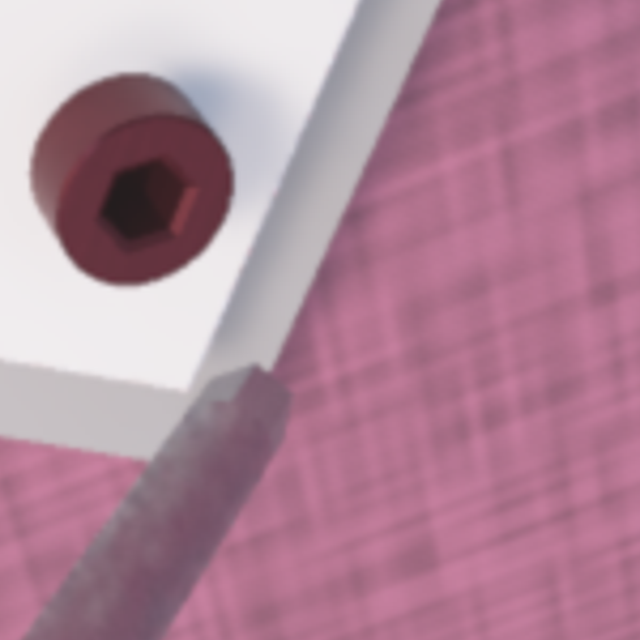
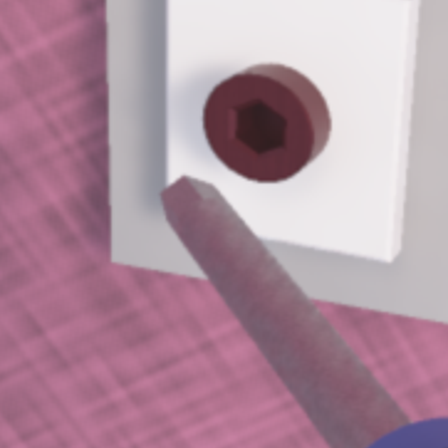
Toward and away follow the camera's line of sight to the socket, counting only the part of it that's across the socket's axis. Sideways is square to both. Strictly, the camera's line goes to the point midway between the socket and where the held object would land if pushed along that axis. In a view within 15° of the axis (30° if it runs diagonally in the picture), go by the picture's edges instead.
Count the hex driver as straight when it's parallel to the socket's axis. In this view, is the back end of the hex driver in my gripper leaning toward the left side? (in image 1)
Yes
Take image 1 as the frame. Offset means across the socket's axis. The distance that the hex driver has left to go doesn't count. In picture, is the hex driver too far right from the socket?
No
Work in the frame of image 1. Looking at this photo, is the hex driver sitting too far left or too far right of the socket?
It's sitting too far left.
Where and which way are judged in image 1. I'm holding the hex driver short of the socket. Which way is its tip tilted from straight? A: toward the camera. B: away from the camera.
B
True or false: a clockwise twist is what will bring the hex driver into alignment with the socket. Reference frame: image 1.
True
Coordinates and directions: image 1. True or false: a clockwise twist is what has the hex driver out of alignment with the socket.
False
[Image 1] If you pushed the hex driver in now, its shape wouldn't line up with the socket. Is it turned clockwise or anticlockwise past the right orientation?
It's turned anticlockwise past it.
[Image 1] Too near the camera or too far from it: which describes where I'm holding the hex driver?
Too near the camera.
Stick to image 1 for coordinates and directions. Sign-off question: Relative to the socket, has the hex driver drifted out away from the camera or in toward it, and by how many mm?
In toward the camera, 3.0 mm
